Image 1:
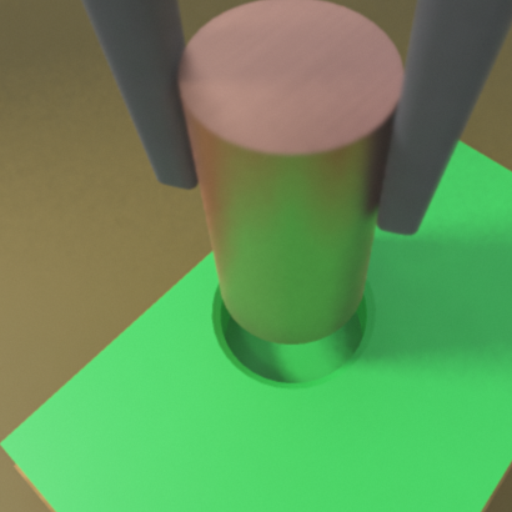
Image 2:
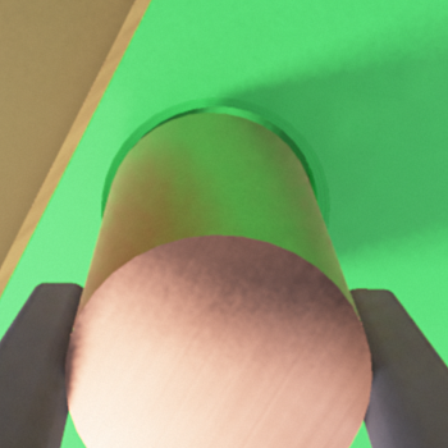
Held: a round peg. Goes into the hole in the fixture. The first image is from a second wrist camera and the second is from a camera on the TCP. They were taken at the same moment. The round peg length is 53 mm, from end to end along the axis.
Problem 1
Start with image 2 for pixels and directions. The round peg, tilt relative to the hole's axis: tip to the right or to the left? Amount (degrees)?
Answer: 0 degrees
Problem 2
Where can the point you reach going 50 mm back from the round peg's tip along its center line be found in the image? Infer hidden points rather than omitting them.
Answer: (217, 366)
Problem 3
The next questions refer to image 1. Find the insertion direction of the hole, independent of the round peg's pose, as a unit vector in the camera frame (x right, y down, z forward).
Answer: [-0.03, 0.61, 0.79]
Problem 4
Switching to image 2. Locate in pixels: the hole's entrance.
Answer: (215, 211)
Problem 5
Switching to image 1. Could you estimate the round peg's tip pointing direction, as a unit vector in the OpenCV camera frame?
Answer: [-0.03, 0.61, 0.79]
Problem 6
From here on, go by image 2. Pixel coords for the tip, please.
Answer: (210, 214)
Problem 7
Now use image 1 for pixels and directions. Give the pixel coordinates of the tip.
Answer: (292, 275)
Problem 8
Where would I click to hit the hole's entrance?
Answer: (294, 306)
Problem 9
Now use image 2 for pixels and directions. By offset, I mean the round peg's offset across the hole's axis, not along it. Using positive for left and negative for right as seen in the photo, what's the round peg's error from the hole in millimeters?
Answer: +1 mm
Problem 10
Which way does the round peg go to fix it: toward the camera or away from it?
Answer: Away from the camera, 2 mm.
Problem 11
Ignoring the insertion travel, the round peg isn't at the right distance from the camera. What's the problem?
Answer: It's too close to the camera.
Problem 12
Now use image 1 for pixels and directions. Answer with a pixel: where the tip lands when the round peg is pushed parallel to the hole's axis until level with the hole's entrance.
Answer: (292, 296)
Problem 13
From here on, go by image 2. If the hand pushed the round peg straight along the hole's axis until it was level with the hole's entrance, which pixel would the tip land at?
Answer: (209, 196)
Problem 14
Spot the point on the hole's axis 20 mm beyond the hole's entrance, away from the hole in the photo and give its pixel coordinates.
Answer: (217, 256)
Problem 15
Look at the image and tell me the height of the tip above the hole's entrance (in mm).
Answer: 9 mm
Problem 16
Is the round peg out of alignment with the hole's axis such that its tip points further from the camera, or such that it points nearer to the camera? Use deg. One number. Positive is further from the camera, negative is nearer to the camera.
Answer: 0
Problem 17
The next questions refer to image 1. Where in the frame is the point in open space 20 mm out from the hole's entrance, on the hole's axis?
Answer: (294, 256)
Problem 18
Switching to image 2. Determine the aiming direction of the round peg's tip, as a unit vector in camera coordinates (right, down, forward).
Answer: [0.03, -0.34, 0.94]
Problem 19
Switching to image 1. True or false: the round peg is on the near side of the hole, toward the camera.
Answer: False
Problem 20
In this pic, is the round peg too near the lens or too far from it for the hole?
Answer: Too far
